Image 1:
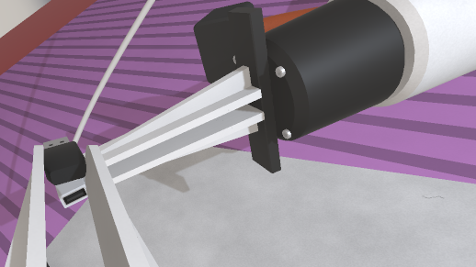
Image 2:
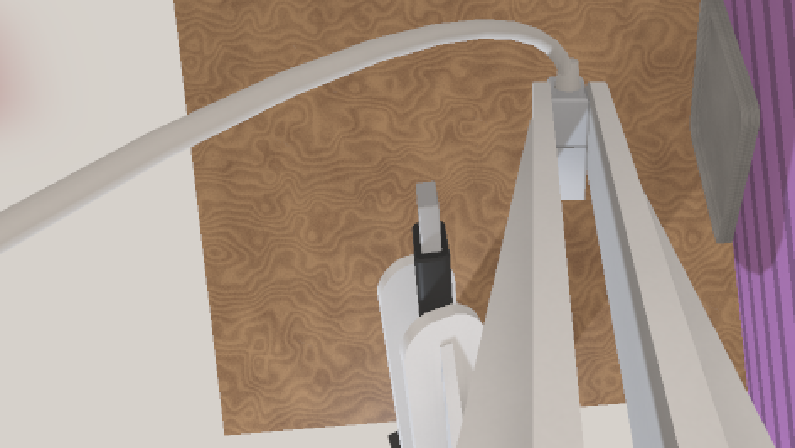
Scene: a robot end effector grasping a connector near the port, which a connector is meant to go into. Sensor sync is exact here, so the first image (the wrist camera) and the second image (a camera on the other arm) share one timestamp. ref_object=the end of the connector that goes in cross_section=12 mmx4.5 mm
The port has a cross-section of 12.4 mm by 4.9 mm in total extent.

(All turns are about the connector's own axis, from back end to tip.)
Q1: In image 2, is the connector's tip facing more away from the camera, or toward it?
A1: Toward
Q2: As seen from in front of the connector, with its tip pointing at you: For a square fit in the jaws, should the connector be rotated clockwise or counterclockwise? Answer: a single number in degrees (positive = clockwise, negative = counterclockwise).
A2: -14
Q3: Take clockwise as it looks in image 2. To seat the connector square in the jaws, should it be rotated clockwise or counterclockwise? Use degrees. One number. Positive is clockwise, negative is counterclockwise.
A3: -14
